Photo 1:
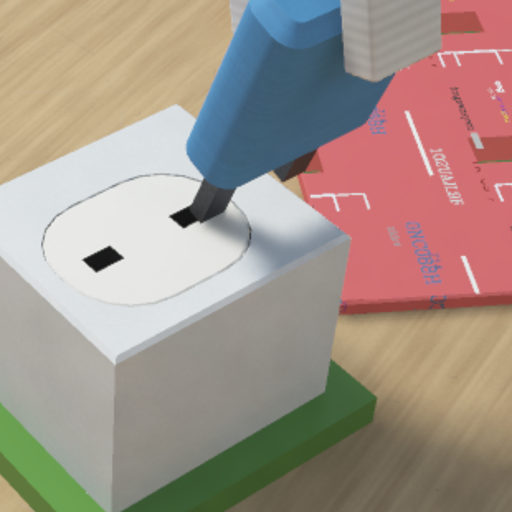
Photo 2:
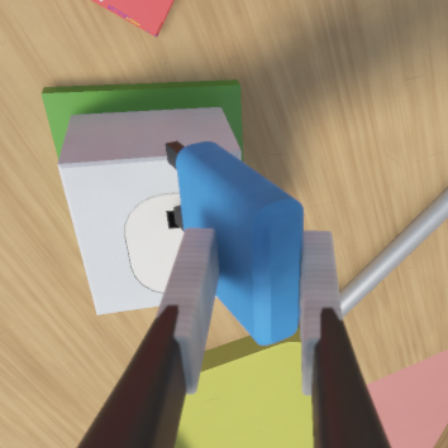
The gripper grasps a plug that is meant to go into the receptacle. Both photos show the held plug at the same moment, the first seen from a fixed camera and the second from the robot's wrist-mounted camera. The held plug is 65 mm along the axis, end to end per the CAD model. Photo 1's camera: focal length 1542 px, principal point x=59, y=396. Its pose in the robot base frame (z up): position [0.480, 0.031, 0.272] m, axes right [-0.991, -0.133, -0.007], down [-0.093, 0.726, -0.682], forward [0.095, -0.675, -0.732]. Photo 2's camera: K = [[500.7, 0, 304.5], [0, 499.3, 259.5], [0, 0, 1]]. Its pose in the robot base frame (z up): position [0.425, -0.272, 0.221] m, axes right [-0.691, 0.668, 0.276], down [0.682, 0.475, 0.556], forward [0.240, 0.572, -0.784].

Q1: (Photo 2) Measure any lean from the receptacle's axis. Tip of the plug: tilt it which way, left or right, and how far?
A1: 19° to the right

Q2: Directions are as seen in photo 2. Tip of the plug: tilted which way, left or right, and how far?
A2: 19° to the left

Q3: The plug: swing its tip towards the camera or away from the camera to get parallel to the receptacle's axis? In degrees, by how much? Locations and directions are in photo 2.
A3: 0°

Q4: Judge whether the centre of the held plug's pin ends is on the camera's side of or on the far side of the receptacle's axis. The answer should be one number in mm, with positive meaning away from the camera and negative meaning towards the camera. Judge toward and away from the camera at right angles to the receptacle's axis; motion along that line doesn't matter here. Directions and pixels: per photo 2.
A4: -24.7

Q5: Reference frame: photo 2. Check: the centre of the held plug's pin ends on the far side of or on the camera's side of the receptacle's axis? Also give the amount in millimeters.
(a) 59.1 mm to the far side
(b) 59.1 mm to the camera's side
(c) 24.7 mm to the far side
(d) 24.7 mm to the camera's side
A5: d
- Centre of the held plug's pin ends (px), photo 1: x=247, y=191
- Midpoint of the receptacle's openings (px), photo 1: x=146, y=237
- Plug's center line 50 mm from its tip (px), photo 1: x=331, y=30
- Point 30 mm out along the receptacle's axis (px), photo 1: x=152, y=114
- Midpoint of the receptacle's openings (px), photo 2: x=178, y=246
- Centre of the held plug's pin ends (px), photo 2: x=175, y=183
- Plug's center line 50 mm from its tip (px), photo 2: x=254, y=255
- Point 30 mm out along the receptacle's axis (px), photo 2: x=185, y=298
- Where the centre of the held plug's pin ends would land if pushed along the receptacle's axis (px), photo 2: x=175, y=182
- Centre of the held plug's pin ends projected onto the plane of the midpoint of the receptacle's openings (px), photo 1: x=246, y=194

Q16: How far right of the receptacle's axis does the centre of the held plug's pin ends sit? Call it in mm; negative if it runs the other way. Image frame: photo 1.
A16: 19.5

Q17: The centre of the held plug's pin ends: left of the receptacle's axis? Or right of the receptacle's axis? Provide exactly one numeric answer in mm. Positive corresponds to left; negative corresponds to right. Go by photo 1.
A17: -19.5

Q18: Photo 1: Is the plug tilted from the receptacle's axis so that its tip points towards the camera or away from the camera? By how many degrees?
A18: Away, 14°

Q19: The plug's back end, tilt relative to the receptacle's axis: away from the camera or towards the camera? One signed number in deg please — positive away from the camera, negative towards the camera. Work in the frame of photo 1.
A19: -14
